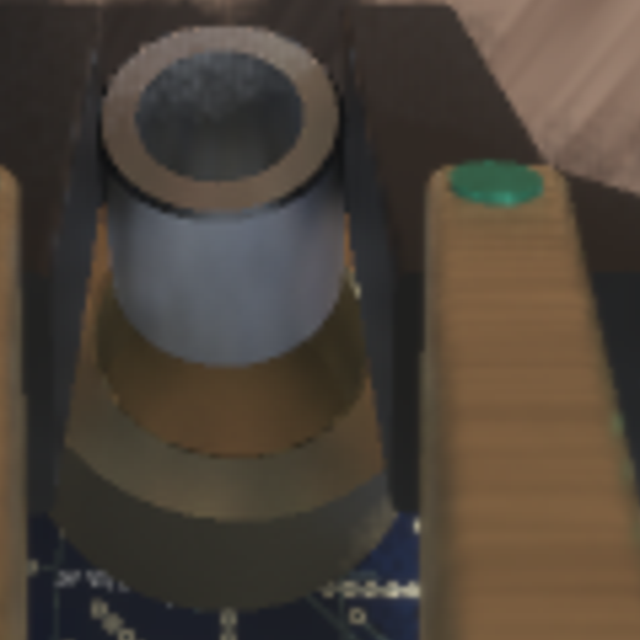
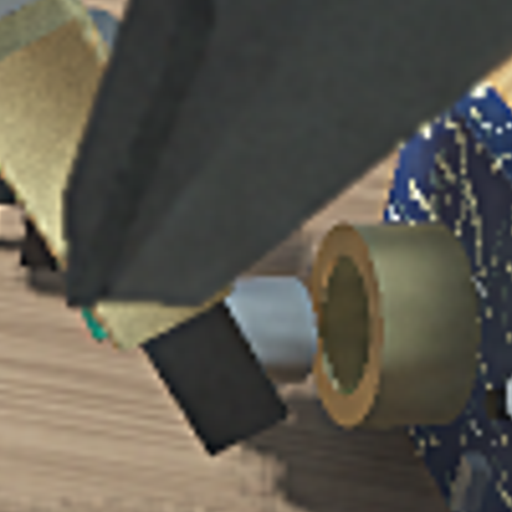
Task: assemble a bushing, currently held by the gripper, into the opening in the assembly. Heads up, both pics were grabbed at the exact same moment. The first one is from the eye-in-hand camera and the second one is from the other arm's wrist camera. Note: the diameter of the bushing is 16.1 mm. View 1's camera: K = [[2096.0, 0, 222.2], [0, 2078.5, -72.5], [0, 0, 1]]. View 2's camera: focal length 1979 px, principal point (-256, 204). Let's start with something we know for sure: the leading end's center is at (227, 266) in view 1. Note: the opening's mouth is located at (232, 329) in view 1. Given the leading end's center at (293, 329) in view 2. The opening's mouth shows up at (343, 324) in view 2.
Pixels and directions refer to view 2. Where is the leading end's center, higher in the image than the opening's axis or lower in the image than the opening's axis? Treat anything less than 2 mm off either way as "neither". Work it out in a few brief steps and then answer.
Leading end at (293, 329), opening at (343, 324)
Gap along the axis ≈ 7.8 mm
Pushed straight in, it lands at (344, 329)
Its miss has a component of 4.7 px toward the bottom of the picture
Scale that way ≈ 6.78 px/mm
Offset = 4.7 / 6.78 = 0.7 mm
=> neither
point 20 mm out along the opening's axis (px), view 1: (251, 165)
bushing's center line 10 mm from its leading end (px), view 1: (223, 181)
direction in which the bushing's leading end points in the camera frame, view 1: [0.03, 0.69, 0.73]
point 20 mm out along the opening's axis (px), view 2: (210, 325)
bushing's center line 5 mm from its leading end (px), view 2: (260, 332)
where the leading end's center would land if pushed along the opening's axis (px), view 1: (221, 326)

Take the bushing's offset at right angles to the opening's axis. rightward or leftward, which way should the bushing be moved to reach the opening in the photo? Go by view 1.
rightward

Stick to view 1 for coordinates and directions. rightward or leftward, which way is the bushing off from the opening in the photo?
leftward
